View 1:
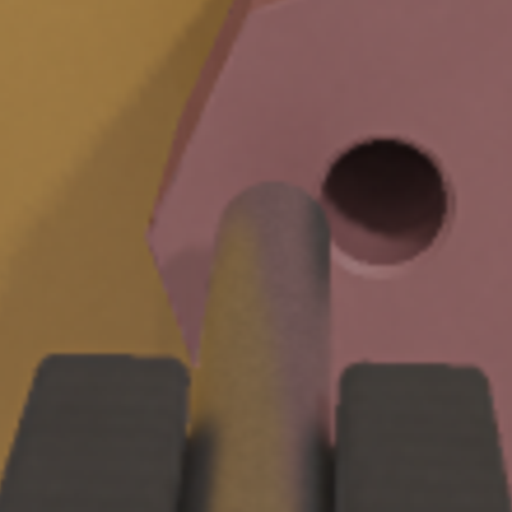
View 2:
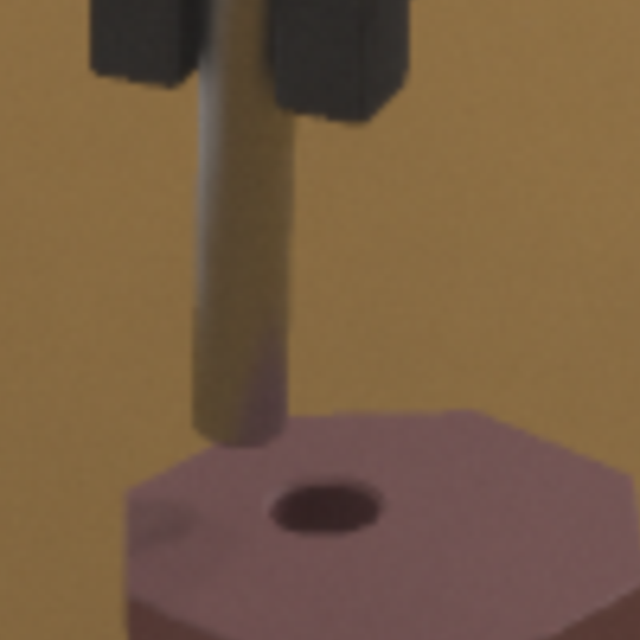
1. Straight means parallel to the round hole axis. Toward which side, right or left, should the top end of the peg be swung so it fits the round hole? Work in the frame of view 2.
left

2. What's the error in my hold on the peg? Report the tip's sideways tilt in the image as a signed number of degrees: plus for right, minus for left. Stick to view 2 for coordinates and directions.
-3°

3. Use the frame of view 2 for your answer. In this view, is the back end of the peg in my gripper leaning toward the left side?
No

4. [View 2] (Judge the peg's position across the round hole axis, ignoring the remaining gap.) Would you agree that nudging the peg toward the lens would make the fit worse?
No

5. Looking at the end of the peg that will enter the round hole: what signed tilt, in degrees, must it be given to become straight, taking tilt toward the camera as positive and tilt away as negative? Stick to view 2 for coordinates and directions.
-2°

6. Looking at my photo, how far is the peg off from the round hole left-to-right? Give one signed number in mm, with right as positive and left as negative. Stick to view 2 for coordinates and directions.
-8.2 mm
